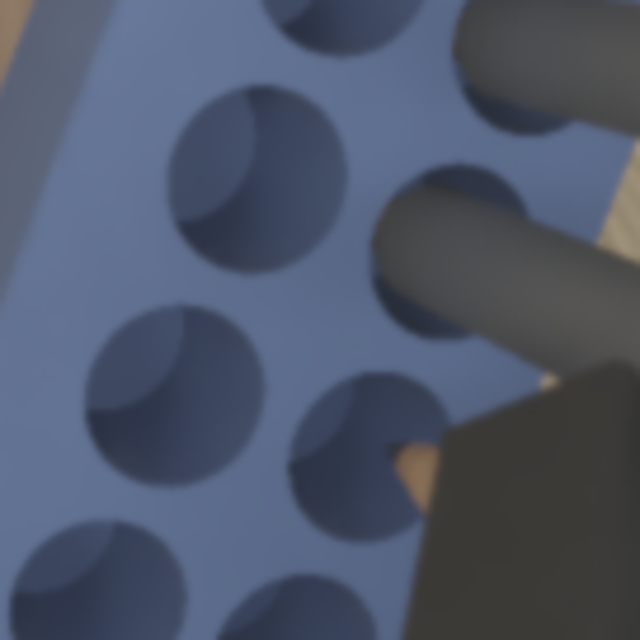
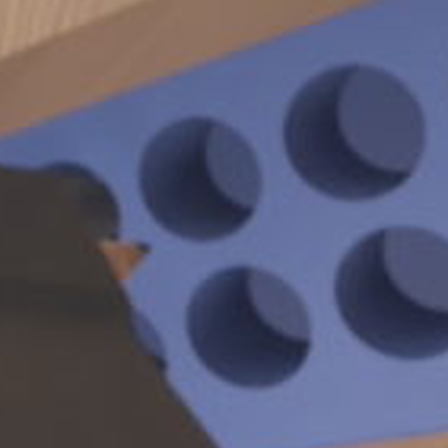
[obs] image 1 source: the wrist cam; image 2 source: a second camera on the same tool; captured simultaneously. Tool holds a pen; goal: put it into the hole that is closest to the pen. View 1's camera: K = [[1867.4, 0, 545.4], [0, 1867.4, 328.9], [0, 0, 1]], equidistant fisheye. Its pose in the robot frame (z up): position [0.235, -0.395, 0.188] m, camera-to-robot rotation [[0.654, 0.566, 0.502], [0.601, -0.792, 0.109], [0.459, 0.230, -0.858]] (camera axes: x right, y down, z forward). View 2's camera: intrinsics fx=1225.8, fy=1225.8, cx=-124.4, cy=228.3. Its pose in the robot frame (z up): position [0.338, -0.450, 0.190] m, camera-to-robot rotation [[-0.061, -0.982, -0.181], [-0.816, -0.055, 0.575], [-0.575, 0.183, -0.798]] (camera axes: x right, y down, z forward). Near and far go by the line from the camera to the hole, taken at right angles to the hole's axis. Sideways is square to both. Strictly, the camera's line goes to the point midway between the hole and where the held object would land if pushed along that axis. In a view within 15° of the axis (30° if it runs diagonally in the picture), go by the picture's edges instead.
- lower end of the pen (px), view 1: (390, 448)
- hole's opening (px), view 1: (372, 458)
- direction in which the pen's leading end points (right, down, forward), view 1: [-0.48, -0.20, 0.85]
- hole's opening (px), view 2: (198, 180)
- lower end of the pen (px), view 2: (146, 247)
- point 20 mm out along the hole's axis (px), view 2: (132, 207)
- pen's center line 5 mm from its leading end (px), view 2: (128, 255)
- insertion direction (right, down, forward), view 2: [0.57, -0.18, 0.80]
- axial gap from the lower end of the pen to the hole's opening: 12.6 mm
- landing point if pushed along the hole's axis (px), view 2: (186, 227)
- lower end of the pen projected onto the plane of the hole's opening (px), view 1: (334, 406)

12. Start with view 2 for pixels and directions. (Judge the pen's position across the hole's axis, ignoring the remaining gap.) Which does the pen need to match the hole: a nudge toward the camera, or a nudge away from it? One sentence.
It needs a nudge toward the camera.

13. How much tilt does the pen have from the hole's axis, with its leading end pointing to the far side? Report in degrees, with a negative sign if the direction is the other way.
-2

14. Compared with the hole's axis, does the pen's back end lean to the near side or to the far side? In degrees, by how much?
2° to the far side

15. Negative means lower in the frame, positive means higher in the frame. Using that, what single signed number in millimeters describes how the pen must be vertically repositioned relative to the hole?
+4.8 mm

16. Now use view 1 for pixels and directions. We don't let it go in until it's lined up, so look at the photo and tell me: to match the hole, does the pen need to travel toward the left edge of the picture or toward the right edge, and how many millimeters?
Toward the right edge, 3.4 mm
